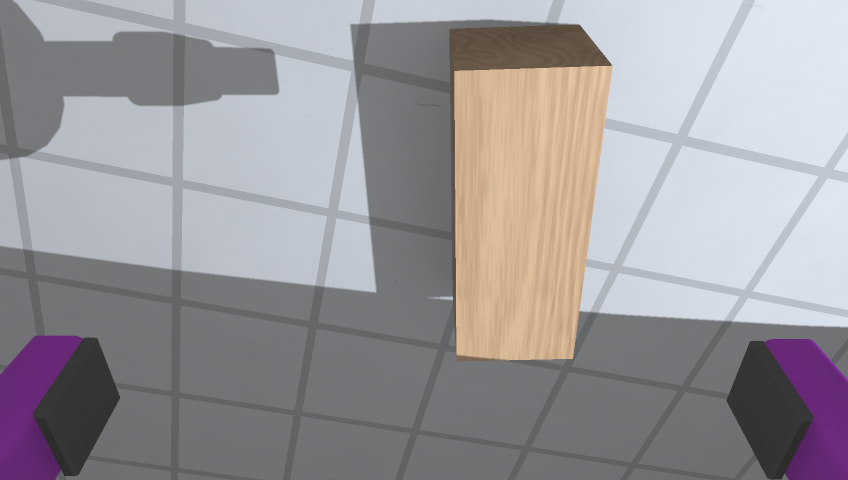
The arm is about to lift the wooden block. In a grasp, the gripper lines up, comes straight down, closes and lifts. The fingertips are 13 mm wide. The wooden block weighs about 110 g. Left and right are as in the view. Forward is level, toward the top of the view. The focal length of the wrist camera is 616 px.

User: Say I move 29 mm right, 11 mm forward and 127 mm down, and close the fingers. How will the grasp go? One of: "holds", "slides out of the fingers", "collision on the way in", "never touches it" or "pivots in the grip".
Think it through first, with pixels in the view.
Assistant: Open fingertips: [365, 52] and [670, 54]
Their height above the table: 9 mm
Way in: clear.
The fingers overlap it by 33 mm from their tips.
Width at the pads: 41 mm
Once gripped, the pads press on it head-on.
Weight: about 110 g
Center of mass: [514, 202], 50 mm horizontally from the middle of where it's gripped
The pads can hold that.
Answer: holds
